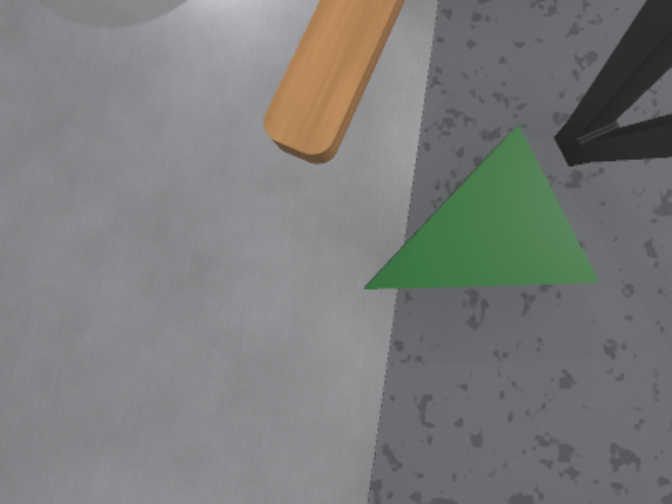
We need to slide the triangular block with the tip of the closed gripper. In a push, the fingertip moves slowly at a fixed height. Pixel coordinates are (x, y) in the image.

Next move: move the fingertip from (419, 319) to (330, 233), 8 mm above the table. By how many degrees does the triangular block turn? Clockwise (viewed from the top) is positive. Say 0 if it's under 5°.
26
